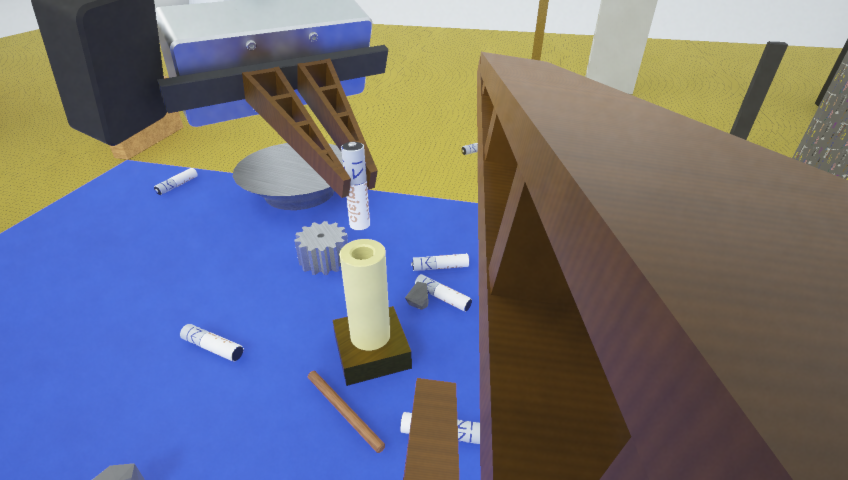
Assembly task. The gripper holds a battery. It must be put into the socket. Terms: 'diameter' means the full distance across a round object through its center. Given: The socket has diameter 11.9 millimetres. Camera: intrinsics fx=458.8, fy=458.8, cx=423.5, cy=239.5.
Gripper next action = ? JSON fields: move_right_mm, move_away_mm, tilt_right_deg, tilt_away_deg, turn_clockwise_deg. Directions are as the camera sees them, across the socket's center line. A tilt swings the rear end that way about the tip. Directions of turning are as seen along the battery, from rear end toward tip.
{"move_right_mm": 0.0, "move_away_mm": 0.0, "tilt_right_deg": 0, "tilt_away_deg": 0, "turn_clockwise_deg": 0}
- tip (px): x=360, y=224
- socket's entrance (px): x=362, y=251
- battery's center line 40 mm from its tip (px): x=353, y=153
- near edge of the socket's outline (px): x=363, y=258
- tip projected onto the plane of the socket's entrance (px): x=362, y=251
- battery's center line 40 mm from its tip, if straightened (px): x=353, y=153
